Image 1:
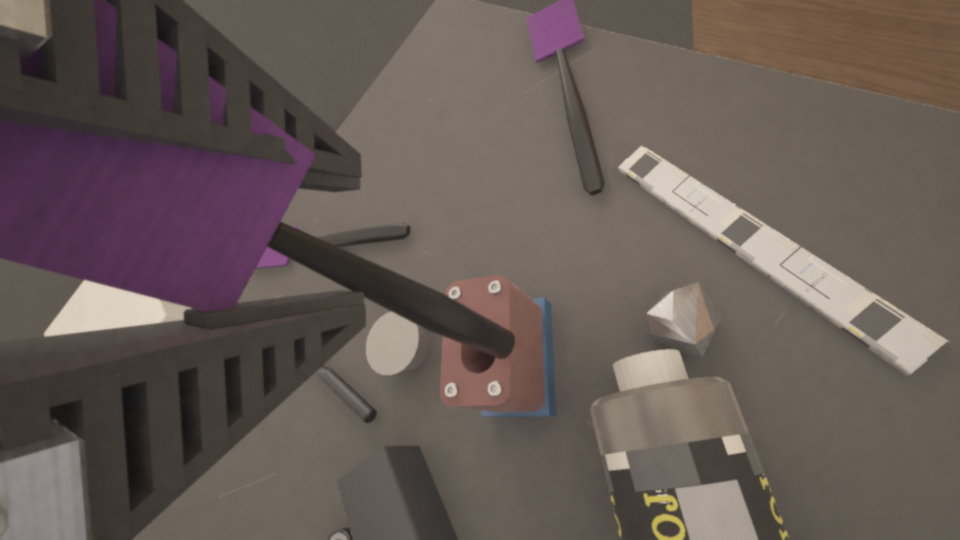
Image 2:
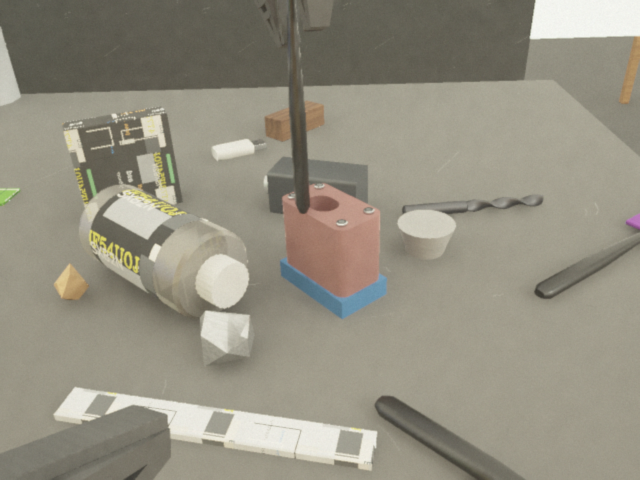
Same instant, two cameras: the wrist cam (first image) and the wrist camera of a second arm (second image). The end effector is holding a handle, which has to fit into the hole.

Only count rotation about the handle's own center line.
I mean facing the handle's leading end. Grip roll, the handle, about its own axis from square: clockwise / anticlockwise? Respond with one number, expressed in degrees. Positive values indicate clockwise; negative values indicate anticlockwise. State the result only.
-15

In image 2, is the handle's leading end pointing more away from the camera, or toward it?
away

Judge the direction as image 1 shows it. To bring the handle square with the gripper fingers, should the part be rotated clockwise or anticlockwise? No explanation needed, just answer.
anticlockwise
